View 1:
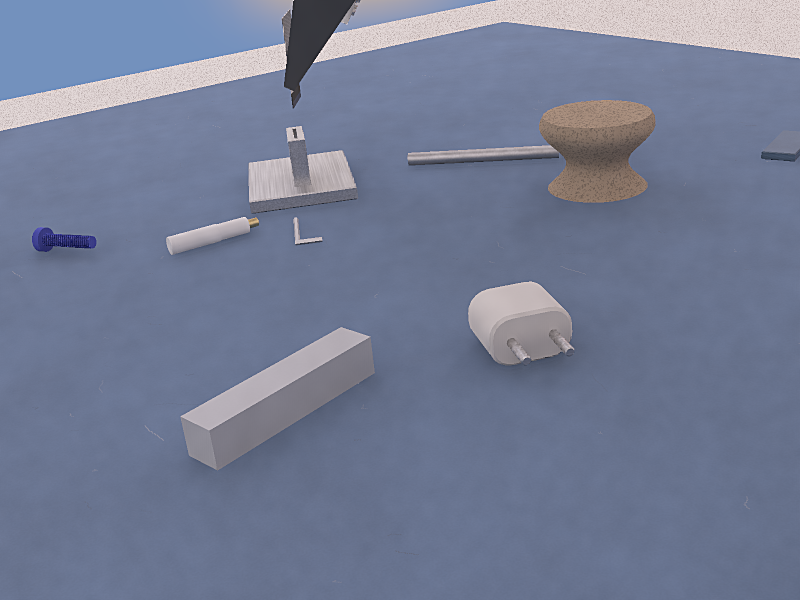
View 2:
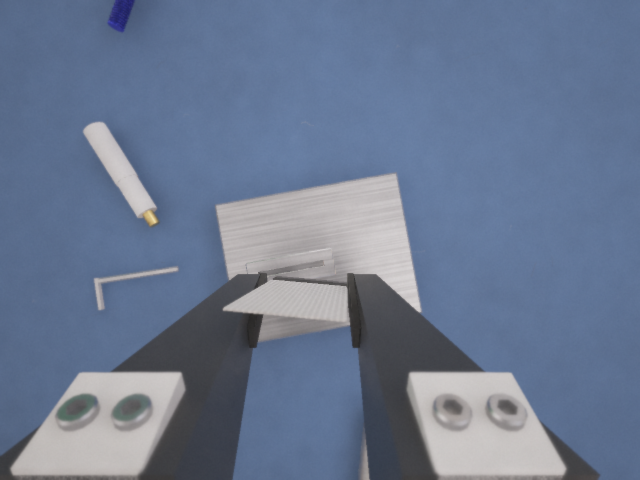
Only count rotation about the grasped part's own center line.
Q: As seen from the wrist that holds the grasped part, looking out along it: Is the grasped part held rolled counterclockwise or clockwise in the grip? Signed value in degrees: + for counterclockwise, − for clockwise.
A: -5
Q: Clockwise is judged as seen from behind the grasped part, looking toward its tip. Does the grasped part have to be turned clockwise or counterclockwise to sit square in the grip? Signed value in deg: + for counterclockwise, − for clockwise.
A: 5
